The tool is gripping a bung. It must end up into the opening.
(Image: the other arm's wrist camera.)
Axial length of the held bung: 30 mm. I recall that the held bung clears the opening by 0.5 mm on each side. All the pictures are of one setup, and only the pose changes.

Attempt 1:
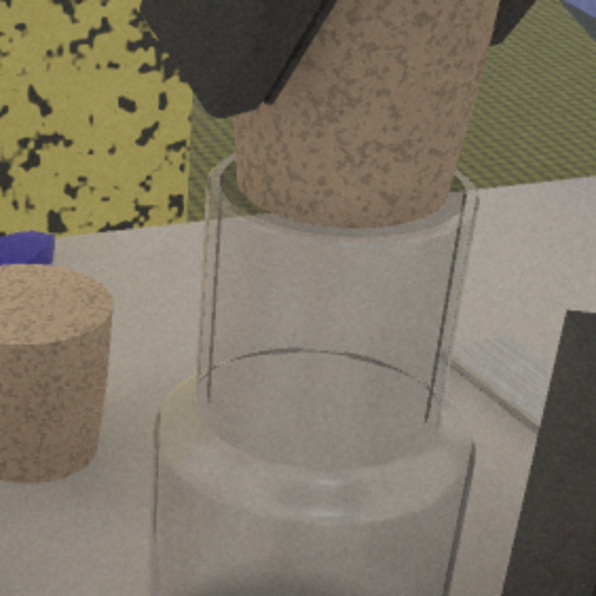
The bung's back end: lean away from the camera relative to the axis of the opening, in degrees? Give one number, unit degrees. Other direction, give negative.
0

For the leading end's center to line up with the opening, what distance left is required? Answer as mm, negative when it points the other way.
-0.1
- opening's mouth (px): [342, 185]
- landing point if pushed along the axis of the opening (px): [341, 185]

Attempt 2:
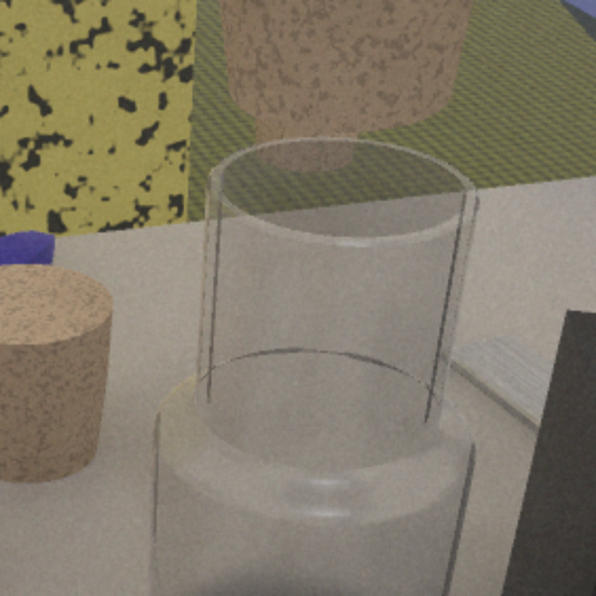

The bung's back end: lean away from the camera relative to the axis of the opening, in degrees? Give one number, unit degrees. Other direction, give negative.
-2

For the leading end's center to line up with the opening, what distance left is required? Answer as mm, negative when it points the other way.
-1.6
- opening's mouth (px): [342, 185]
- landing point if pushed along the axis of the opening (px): [328, 189]

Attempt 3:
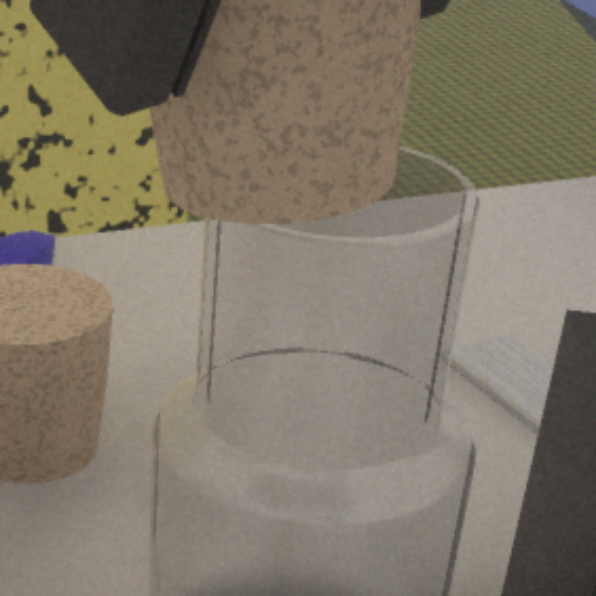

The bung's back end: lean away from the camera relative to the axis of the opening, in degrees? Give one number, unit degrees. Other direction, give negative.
+1

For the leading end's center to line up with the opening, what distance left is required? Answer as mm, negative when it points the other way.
-7.6
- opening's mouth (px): [342, 185]
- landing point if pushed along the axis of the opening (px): [273, 233]

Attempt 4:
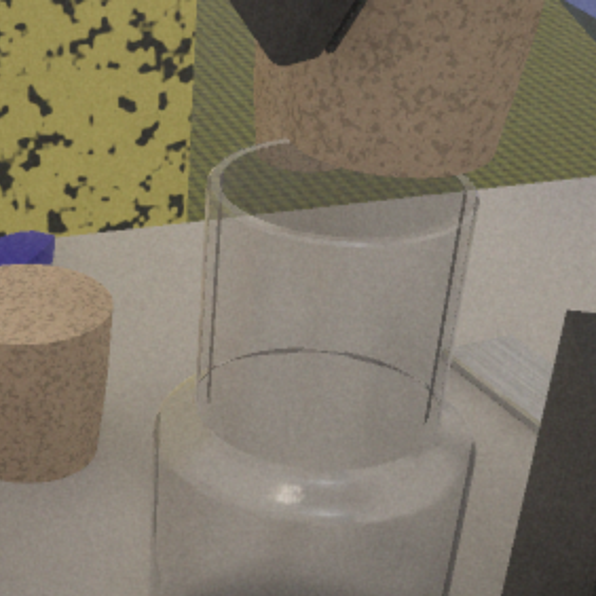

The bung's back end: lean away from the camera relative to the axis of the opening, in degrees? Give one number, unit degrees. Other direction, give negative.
+1

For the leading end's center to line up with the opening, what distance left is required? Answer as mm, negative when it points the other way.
+5.0
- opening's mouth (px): [342, 185]
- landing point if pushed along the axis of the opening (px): [384, 173]

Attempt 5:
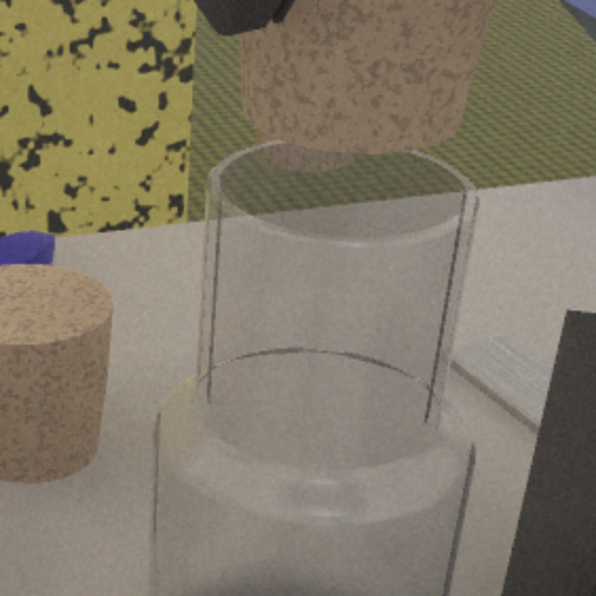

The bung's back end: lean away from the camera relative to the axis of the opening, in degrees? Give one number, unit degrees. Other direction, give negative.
0

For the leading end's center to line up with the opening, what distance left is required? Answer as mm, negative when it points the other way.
0.0
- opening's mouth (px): [342, 185]
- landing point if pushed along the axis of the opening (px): [342, 185]

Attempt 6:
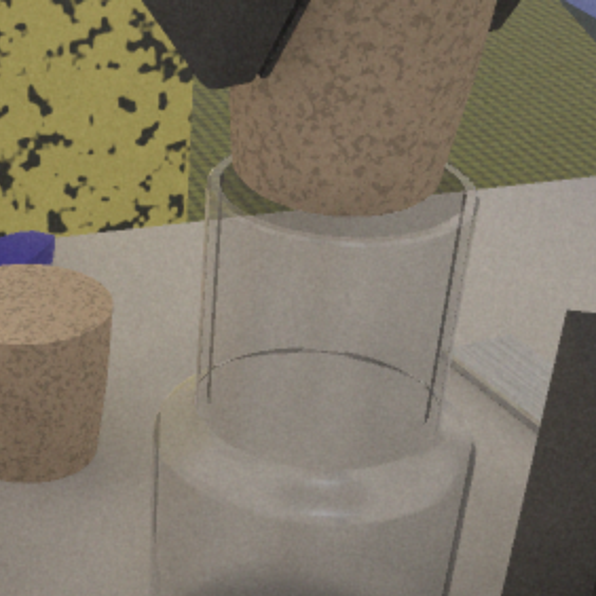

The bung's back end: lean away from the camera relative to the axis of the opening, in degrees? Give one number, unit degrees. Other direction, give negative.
-6

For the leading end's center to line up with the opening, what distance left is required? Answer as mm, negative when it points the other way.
-1.1
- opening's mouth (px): [342, 185]
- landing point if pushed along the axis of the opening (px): [334, 178]

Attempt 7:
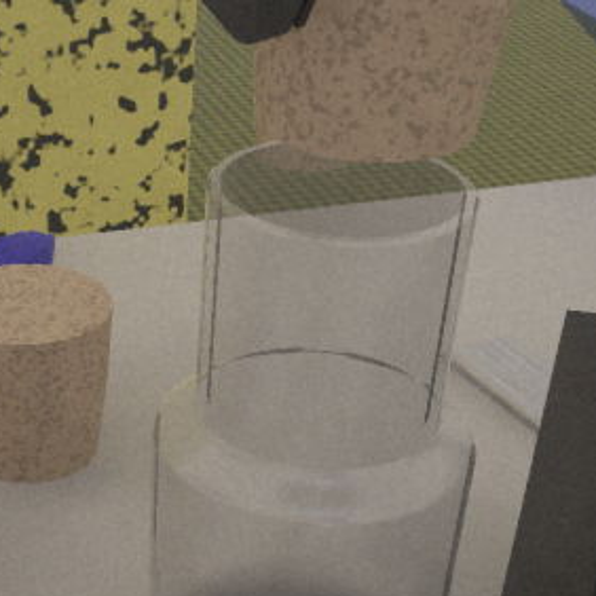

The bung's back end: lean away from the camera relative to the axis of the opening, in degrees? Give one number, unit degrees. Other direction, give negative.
0

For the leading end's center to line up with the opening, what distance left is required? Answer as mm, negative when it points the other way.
+1.8
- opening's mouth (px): [342, 185]
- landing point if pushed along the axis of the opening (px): [356, 192]

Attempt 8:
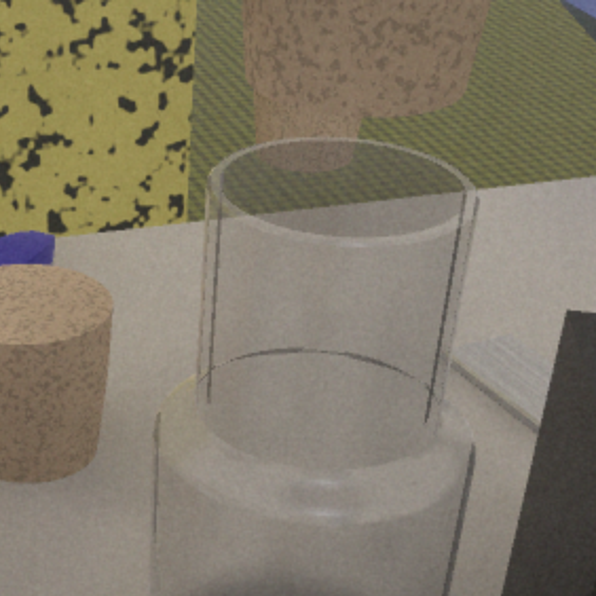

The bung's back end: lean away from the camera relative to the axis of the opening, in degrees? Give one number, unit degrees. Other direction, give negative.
0

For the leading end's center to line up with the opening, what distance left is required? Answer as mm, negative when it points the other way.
0.0
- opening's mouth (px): [342, 185]
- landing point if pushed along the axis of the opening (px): [342, 185]
